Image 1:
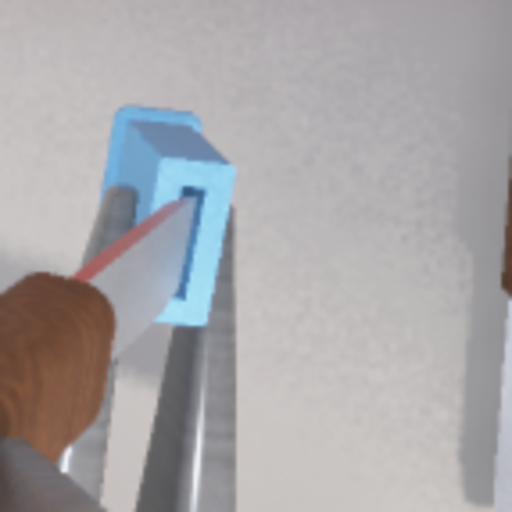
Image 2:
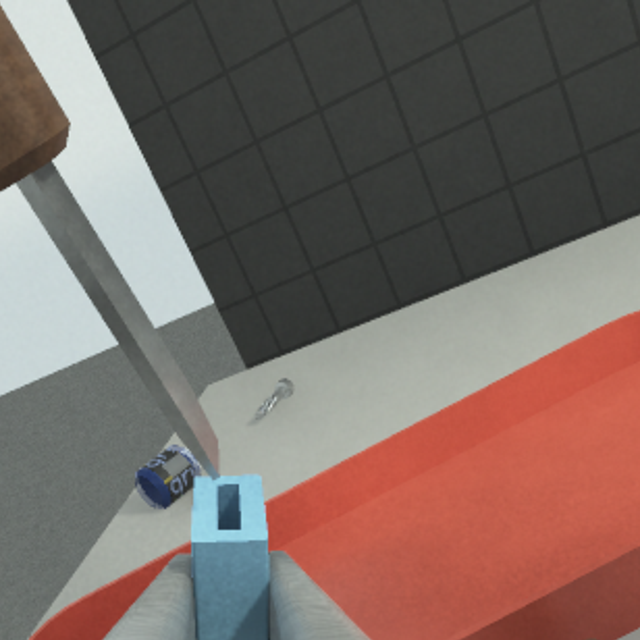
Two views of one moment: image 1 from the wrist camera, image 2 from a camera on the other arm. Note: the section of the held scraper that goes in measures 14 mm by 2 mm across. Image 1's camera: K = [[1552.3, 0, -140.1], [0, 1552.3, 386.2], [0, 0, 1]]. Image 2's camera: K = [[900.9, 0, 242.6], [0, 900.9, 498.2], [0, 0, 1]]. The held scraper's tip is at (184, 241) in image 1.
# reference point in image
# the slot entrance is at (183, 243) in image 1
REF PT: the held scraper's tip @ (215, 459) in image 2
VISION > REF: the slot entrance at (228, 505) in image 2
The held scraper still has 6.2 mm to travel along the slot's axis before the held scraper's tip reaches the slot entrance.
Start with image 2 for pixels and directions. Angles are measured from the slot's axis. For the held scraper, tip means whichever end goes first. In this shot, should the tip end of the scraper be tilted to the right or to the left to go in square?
It should be tilted to the left.

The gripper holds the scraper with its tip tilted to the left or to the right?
The tip is tilted to the right.

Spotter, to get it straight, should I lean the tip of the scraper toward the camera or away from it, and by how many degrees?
Toward the camera, 5°

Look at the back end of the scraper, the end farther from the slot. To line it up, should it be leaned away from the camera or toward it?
Away

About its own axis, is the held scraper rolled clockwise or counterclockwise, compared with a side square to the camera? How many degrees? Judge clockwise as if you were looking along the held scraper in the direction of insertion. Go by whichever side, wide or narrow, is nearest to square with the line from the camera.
clockwise, 13°

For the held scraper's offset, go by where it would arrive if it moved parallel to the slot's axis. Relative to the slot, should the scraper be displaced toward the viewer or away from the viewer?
Toward the viewer

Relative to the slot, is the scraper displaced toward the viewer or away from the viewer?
Away from the viewer
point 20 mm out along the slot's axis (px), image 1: (217, 287)
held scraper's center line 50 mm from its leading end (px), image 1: (37, 368)
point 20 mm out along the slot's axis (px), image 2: (224, 364)
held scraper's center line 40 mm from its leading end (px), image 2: (49, 194)
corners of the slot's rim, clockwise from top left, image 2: (216, 484), (238, 484), (241, 529), (217, 530)
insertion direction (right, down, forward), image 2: [0.02, 0.91, 0.40]
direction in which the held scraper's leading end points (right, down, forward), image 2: [0.48, 0.76, 0.43]
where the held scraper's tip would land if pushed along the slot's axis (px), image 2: (217, 501)
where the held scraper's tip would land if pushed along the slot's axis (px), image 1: (174, 229)

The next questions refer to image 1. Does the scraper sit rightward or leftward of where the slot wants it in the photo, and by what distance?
Leftward, 1.3 mm

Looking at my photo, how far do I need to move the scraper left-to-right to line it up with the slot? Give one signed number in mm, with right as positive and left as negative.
+1.3 mm

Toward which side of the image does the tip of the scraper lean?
Right

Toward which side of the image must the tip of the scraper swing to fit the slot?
Left
